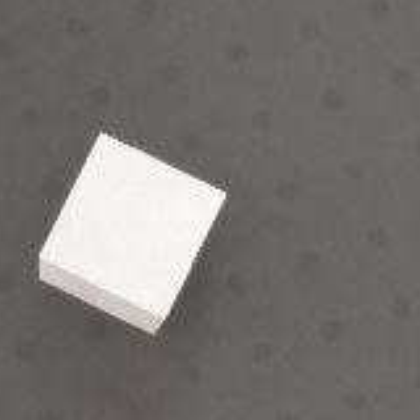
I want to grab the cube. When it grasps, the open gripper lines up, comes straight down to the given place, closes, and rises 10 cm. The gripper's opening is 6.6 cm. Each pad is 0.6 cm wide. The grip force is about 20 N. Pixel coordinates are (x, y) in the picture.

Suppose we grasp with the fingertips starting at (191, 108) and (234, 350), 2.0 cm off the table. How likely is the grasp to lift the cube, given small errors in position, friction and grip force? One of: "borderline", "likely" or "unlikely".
unlikely
